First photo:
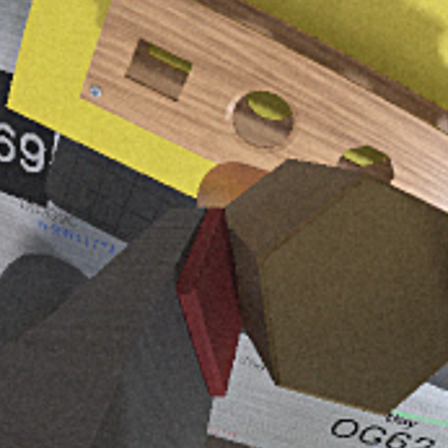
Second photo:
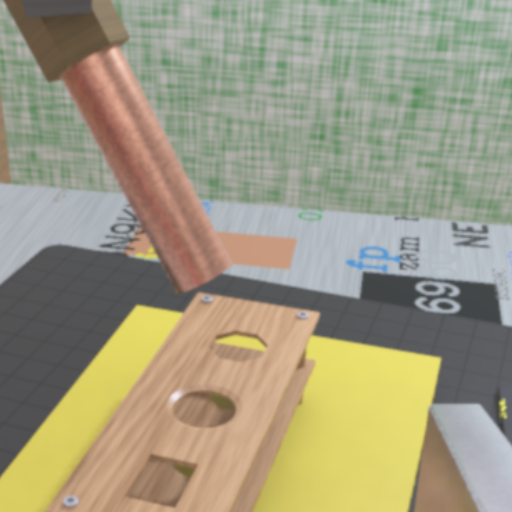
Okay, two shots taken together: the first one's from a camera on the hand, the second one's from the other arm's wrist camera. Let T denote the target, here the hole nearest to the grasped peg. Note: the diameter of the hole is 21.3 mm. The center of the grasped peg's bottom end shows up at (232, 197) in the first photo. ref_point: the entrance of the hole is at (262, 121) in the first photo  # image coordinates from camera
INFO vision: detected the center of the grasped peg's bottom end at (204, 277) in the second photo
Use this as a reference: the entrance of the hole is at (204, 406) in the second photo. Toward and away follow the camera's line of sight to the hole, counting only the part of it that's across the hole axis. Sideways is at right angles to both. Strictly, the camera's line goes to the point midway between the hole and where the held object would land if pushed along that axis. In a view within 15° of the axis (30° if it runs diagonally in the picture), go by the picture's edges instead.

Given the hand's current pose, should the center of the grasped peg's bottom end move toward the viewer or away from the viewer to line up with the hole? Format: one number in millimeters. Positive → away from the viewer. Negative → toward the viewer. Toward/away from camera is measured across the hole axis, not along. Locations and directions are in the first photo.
0.2

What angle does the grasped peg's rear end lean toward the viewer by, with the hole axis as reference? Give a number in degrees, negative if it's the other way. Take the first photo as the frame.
32

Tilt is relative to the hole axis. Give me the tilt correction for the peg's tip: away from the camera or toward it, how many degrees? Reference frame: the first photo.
Toward the camera, 32°

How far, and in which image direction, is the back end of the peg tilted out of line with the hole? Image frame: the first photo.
10° to the right

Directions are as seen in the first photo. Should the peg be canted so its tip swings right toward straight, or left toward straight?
Right
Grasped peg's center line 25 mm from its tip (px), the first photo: (247, 208)
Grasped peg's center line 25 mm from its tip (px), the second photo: (165, 203)
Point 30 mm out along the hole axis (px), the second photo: (204, 328)
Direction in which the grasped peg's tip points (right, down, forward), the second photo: [0.47, 0.85, 0.23]
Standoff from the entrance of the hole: 47.9 mm
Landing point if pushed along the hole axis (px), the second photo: (203, 405)
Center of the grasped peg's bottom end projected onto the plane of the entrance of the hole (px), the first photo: (262, 120)

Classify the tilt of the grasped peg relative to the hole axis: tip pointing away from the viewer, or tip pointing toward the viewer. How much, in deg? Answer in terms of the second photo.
19° toward
